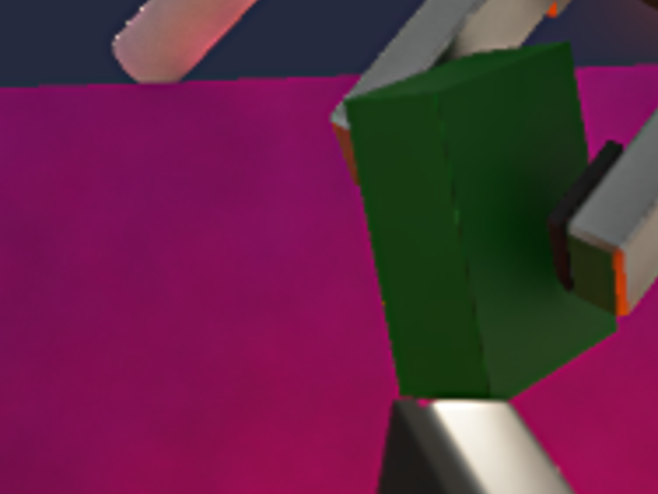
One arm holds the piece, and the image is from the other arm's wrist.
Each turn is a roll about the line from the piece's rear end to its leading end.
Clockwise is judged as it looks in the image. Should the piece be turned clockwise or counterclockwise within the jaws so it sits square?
clockwise

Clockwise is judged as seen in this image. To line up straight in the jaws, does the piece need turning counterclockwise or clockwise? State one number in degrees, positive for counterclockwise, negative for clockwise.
-27

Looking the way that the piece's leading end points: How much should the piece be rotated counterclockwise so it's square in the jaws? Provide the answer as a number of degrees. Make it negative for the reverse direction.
27

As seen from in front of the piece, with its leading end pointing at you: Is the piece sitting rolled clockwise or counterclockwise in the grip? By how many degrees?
counterclockwise, 27°
